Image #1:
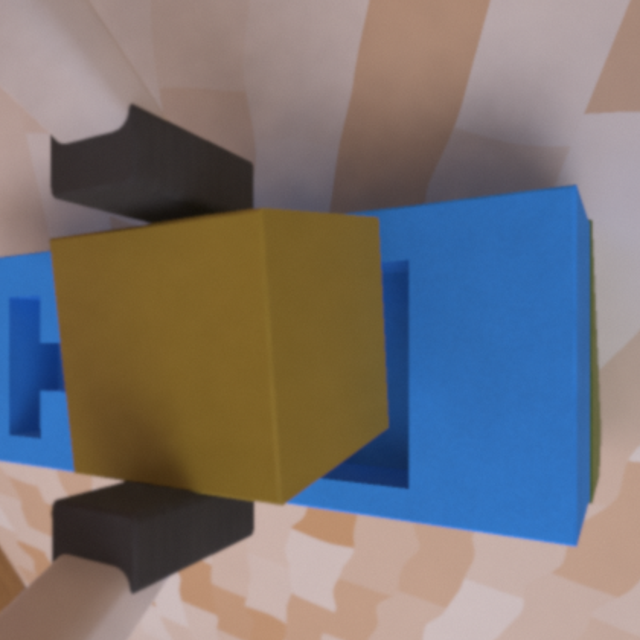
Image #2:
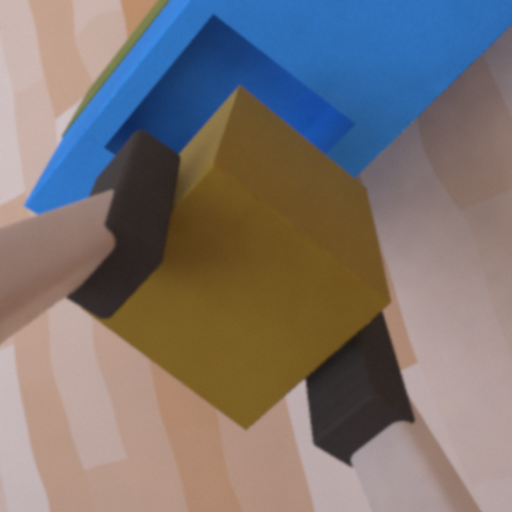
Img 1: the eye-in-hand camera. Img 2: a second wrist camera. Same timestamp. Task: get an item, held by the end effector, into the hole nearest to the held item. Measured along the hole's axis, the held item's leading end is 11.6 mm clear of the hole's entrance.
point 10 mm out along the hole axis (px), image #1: [280, 374]
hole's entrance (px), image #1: [303, 372]

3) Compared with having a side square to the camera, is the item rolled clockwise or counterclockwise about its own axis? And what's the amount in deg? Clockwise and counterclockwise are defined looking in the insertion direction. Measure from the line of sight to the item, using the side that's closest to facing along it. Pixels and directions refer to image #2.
clockwise, 31°

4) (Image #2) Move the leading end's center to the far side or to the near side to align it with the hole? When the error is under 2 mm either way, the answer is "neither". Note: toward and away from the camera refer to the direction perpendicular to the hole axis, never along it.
near side

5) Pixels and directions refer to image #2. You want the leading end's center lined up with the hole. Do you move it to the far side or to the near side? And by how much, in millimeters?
near side, 8 mm

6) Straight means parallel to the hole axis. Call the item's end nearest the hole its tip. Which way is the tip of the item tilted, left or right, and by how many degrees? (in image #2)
Right, 6 degrees

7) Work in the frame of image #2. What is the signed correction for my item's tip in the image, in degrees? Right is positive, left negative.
-6°
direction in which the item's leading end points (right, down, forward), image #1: [0.57, -0.14, 0.81]
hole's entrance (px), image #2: [228, 135]
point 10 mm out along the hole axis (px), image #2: [227, 157]
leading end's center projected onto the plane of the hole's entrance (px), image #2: [250, 165]

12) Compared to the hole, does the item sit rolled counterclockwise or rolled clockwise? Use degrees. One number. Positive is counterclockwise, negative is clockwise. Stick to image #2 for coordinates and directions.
0

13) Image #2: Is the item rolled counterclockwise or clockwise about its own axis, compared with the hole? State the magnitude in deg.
0°
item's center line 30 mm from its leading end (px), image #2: [236, 272]
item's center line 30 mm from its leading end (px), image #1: [193, 349]
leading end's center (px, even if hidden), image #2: [251, 192]
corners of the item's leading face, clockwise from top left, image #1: [204, 240], [377, 220], [386, 424], [218, 412]

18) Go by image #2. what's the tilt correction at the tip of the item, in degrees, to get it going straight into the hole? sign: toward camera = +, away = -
+6°
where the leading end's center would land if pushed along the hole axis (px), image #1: [316, 327]
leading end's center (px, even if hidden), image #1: [289, 326]
